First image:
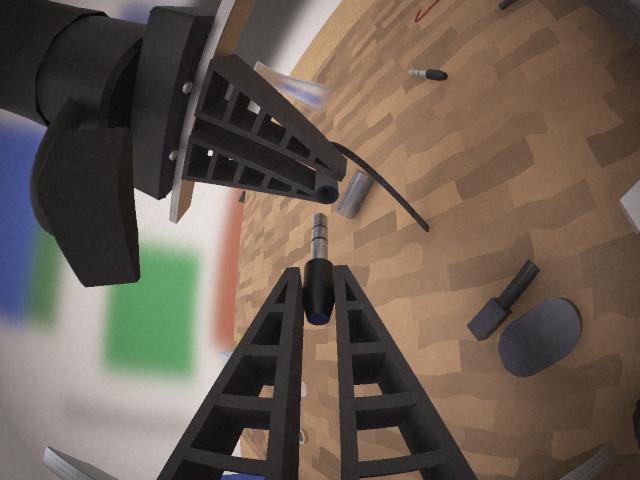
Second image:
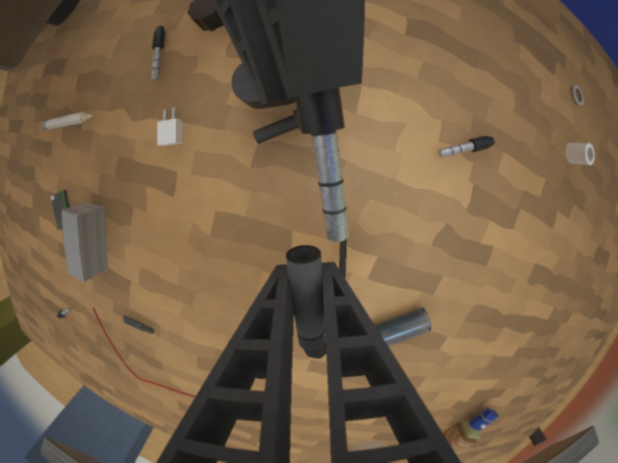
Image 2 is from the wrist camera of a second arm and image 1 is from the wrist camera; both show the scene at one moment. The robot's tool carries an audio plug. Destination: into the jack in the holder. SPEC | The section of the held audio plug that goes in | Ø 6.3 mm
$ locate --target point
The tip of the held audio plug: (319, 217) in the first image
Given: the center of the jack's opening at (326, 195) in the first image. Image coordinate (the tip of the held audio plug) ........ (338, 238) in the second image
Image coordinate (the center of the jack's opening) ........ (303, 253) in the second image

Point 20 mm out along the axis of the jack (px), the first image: (327, 228)
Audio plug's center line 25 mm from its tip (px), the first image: (319, 258)
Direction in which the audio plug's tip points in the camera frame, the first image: [0.01, -0.65, 0.76]
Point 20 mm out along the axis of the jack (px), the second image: (297, 184)
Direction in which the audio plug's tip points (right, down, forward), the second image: [0.16, 0.85, 0.50]
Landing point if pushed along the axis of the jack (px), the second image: (338, 248)
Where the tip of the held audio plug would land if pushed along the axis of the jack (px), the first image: (319, 212)

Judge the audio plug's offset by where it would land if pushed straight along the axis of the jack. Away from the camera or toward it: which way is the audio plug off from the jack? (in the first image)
away

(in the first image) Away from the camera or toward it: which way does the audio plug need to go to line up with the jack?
toward

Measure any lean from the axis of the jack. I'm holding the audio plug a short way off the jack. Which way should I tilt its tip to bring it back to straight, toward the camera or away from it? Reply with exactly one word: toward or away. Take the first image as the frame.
toward

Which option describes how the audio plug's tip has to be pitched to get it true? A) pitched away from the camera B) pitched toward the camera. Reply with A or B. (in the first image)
B
